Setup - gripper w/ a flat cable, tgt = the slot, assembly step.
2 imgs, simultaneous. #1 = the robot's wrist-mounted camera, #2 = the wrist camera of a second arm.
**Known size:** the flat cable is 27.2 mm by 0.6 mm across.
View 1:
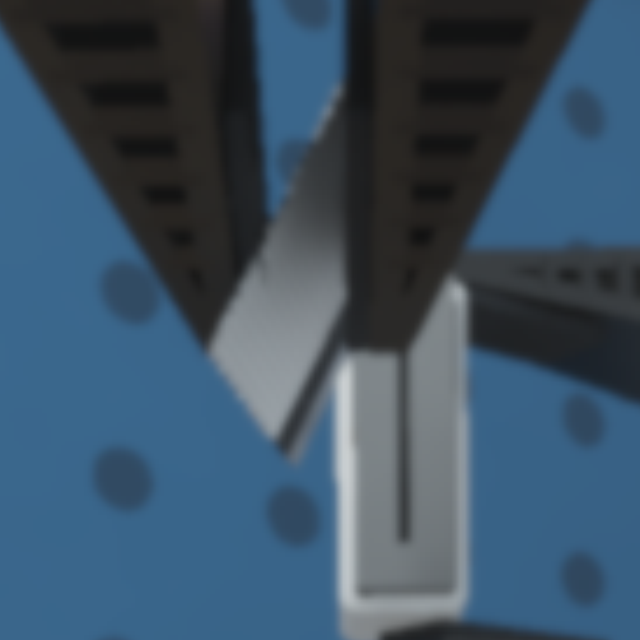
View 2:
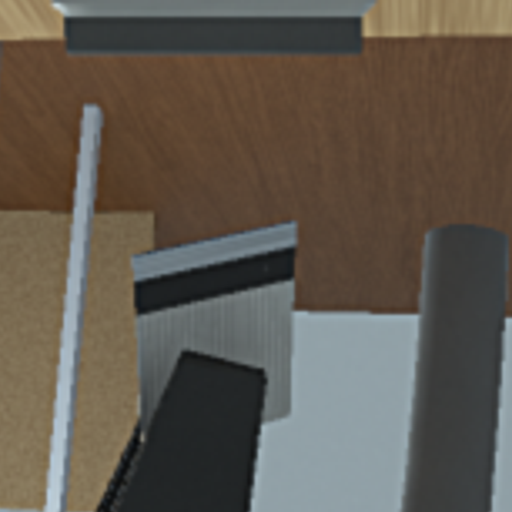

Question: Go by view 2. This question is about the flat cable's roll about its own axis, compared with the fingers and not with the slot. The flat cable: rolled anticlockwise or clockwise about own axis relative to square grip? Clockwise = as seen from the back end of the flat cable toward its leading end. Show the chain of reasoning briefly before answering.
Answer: Across its leading end, its midline runs from [136, 255] to [292, 222]
Square in the fingers, that would run from [130, 237] to [303, 238]
So it's rolled about 27° clockwise
So: clockwise
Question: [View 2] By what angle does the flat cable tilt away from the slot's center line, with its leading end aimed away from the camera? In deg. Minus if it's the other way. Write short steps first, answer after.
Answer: Leading end at [216, 238]
10 mm back along its center line: [217, 296]
If it were straight, that would be at [217, 300]
The difference has a component of 3.4 px further from the camera
At about 2.09 px/mm, that's 3.4 / 2.09 = 1.6 mm
Its back end leans asin(1.6 / 10) = 9° that way, so its leading end points nearer to the camera
So: -9
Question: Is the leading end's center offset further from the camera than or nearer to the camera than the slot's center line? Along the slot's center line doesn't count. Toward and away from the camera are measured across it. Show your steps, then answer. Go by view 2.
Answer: View 2: leading end at [216, 238], slot at [214, 48]
View 1: leading end at [349, 351], slot at [404, 430]
Let g be the gap along the axis, d the offset away from view 2's camera, and s the offset to the right in view 2
s ≈ 0.1 mm
In view 2 it looks 27.9 mm out along the axis: 0.99 g - 0.13 d = 27.9
In view 1 it looks -6.8 mm across the axis (right is positive): -1.0 d + 0.1 s = -6.8
Solving: g = 29.1 mm, d = 6.8 mm
So: further
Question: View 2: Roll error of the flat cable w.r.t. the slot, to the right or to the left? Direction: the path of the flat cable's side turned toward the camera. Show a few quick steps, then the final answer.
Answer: Across its leading end, its midline runs from [136, 255] to [292, 222]
Matched to the slot, that would run from [130, 237] to [303, 238]
So it's rolled about 27° to the right
So: right
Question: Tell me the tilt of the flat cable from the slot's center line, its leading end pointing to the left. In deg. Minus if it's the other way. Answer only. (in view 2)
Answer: 0
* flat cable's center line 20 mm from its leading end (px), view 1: [314, 280]
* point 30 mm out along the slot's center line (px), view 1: [413, 348]
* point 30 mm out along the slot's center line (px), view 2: [216, 257]
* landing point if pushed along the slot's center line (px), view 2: [215, 42]
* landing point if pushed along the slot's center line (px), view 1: [349, 430]
